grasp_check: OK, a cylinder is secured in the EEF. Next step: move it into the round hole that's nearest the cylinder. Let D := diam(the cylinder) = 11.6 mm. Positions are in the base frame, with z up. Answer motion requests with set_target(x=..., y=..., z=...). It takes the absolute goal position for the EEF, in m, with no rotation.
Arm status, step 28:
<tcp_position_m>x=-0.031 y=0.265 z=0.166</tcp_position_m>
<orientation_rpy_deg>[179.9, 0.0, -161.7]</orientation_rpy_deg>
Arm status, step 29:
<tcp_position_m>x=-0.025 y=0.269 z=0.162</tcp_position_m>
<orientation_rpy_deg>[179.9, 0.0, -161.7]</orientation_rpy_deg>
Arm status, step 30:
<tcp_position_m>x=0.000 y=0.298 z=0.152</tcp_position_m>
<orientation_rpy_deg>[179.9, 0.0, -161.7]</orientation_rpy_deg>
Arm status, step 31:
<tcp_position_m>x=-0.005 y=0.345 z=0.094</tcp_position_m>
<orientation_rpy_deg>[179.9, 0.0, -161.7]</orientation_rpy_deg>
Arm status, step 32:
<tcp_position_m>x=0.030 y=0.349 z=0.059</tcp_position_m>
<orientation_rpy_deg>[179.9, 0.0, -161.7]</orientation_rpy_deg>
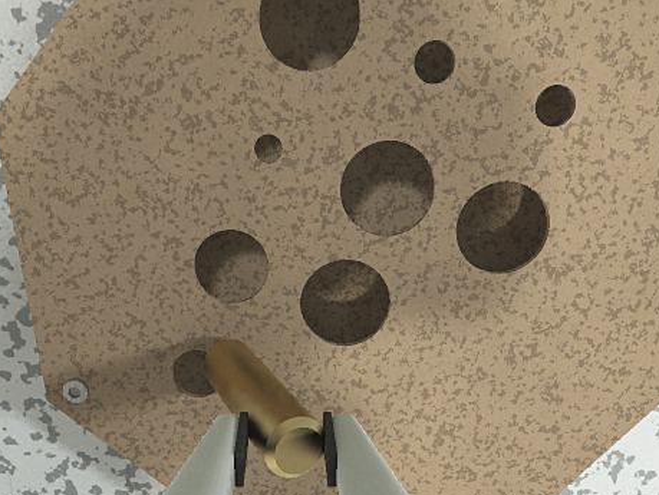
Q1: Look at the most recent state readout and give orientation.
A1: [179.9, 0.0, -161.7]

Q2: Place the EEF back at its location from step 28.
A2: set_target(x=-0.031, y=0.265, z=0.166)
